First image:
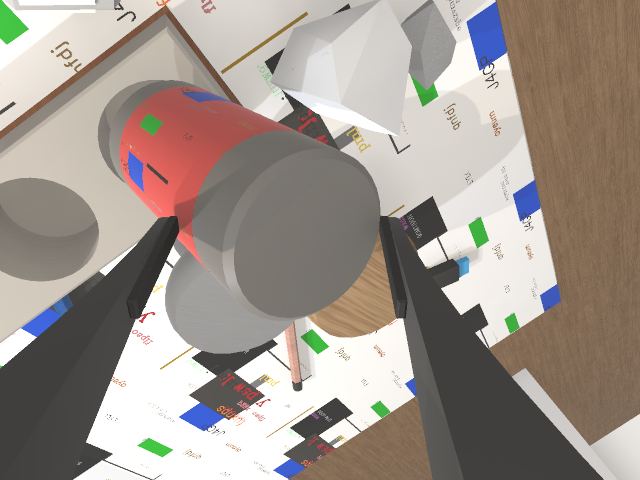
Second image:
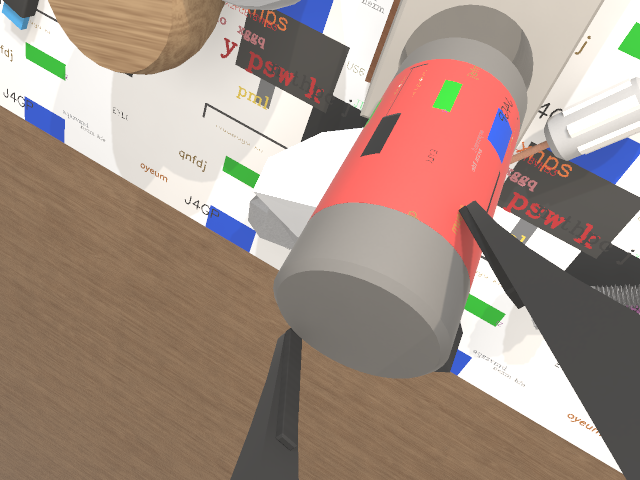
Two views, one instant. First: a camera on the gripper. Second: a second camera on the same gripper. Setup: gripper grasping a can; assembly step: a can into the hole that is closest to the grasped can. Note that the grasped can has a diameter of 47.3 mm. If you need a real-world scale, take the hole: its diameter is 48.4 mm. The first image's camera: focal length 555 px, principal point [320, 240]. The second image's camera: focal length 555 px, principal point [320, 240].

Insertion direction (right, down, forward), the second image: [0.19, -0.59, 0.79]
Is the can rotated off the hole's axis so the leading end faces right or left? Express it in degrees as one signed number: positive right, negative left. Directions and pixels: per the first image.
-18
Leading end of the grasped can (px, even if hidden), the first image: [170, 141]
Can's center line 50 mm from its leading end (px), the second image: [417, 188]
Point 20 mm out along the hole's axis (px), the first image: [161, 155]
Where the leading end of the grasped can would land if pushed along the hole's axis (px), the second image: [458, 85]
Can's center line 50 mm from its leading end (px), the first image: [223, 179]
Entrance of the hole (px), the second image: [463, 73]
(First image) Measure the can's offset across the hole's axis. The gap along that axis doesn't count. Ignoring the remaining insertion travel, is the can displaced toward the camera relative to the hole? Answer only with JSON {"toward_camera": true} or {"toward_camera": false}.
{"toward_camera": true}
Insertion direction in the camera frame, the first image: [-0.26, -0.46, 0.85]
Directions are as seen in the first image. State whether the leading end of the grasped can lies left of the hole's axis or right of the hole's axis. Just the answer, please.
Right
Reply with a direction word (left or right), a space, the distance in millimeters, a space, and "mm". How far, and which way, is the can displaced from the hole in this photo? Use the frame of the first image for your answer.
right 4 mm
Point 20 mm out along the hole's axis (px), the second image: [464, 94]
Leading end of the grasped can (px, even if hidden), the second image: [459, 96]
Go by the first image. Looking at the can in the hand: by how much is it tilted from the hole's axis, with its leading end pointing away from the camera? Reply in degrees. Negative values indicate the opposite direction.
3
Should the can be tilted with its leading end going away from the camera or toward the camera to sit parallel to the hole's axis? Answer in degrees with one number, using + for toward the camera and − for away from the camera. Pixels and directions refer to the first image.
3
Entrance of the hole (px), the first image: [161, 139]
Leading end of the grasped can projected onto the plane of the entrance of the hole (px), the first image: [169, 132]
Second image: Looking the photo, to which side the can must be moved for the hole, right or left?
Right
